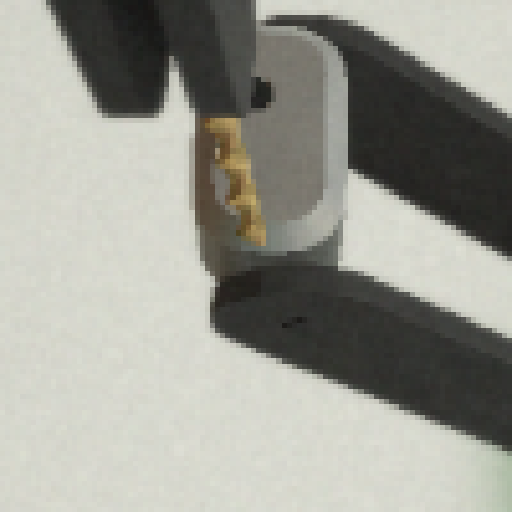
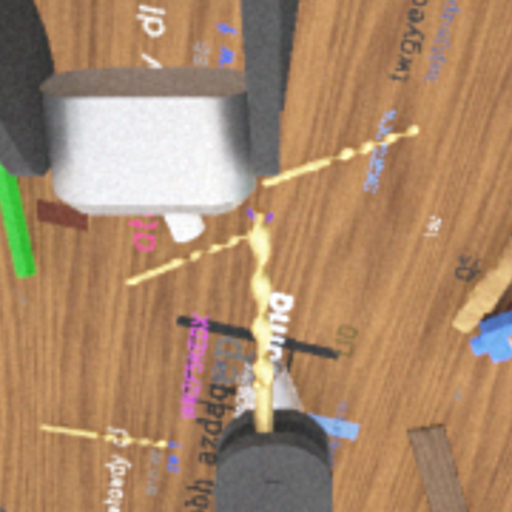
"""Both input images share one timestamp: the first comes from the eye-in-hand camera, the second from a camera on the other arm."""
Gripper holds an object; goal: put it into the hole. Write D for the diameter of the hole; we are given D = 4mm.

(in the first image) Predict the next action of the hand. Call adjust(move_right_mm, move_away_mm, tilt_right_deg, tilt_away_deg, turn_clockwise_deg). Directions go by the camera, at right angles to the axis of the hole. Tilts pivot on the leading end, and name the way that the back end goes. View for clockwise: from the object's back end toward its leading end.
adjust(0.8, 17.6, 5, 0, 0)
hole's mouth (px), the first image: [254, 93]
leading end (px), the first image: [252, 236]
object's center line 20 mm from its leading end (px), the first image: [227, 148]
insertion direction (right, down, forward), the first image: [-0.08, 0.29, 0.95]
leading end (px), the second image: [258, 209]
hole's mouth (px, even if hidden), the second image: [133, 194]
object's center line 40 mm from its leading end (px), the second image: [264, 421]
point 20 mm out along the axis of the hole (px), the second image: [145, 318]
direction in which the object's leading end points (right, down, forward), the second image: [-0.01, -0.81, -0.59]
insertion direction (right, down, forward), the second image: [0.00, -0.86, -0.51]
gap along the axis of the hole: 2.1 mm
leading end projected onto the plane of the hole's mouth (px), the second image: [258, 195]
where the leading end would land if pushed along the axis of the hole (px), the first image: [253, 244]
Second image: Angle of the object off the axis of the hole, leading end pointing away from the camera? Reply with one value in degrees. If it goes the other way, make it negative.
-5.2
